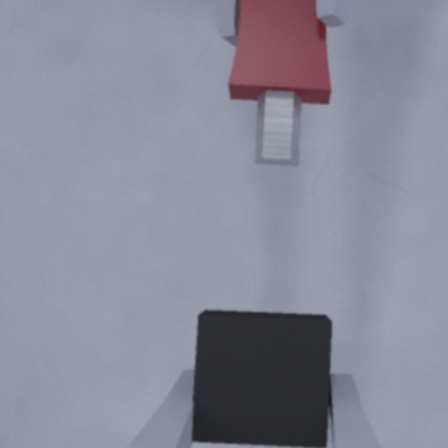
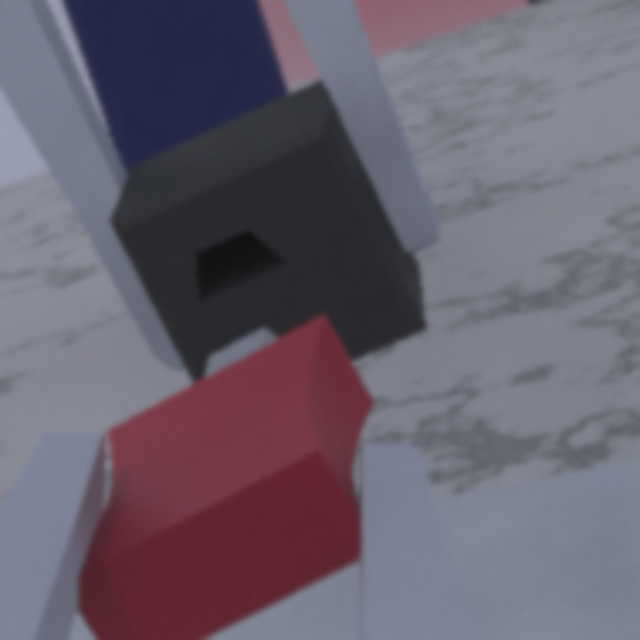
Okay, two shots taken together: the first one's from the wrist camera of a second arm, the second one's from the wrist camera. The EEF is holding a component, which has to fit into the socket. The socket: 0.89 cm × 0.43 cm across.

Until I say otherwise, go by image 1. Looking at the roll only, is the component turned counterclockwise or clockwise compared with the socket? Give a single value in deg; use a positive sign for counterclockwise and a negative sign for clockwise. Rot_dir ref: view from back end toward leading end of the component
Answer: +4

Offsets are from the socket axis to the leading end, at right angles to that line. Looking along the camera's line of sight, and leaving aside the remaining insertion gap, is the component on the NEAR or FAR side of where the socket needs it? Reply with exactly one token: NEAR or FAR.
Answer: FAR

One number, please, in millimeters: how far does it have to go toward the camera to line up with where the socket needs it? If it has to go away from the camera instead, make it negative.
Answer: +1 mm
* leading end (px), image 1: (276, 162)
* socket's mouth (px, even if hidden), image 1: (282, 316)
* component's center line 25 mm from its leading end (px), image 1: (283, 29)
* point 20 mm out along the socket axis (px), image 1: (287, 203)
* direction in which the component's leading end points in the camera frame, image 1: [-0.05, 0.99, -0.13]
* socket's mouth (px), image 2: (232, 261)
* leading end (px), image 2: (248, 360)
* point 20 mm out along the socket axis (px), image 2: (219, 329)
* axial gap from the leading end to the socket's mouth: 28 mm
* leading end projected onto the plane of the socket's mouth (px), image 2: (262, 262)
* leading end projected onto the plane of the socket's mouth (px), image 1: (268, 316)

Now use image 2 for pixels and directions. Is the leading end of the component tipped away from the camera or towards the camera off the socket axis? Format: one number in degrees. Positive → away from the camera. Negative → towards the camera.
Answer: 0
